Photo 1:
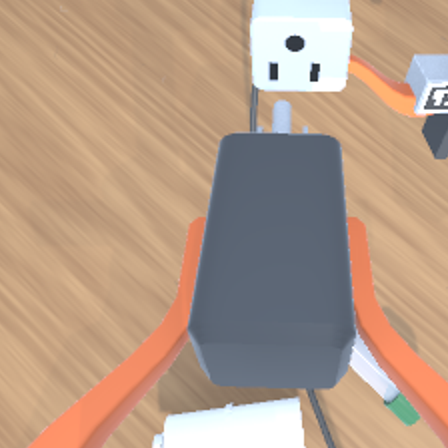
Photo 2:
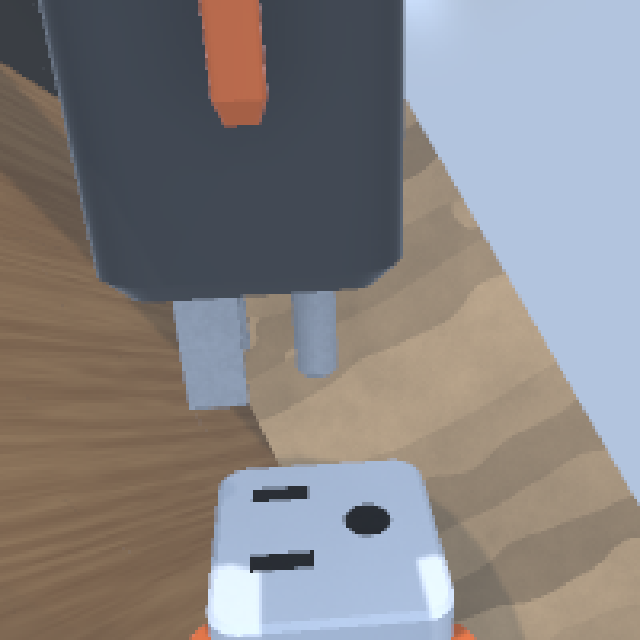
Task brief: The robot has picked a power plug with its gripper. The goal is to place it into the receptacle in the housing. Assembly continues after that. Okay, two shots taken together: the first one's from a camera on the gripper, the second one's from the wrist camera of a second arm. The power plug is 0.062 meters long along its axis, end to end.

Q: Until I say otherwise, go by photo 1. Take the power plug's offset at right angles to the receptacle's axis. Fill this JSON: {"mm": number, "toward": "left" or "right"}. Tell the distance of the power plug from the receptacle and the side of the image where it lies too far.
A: {"mm": 2.8, "toward": "left"}
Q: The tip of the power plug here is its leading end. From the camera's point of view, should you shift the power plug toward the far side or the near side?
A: The near side
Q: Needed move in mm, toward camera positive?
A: 5.5 mm
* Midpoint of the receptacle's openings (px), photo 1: (294, 59)
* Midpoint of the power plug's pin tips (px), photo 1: (282, 120)
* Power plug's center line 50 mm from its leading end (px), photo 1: (274, 302)
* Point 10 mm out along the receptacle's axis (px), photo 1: (294, 80)
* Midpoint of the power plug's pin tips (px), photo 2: (266, 373)
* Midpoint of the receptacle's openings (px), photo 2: (321, 522)
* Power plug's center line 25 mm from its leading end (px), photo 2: (246, 154)
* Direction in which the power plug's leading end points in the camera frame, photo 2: [0.02, 0.86, 0.51]
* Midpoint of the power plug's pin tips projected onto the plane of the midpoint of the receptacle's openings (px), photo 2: (278, 511)
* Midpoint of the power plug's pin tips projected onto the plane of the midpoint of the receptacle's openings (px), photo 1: (284, 72)
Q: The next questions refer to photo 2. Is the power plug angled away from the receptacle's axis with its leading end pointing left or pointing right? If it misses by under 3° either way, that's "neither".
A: neither
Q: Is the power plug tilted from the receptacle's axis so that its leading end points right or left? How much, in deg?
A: Right, 1°
